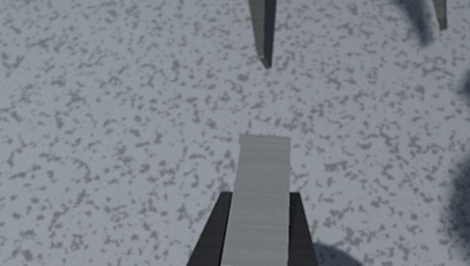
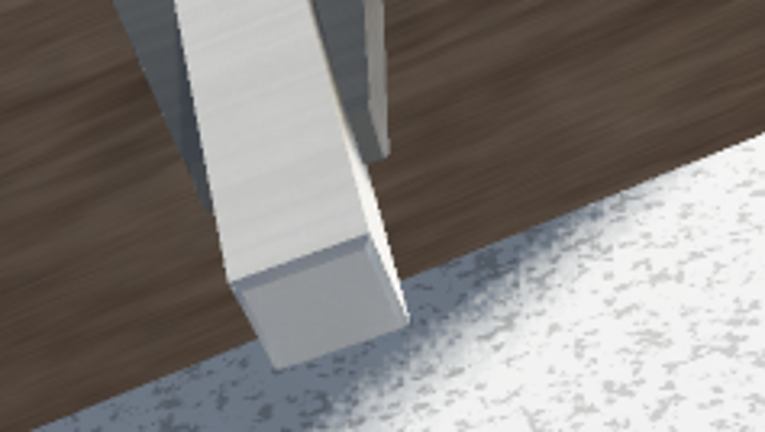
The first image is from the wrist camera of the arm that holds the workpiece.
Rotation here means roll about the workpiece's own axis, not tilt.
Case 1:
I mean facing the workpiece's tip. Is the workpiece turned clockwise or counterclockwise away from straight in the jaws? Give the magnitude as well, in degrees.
Counterclockwise, 4 deg
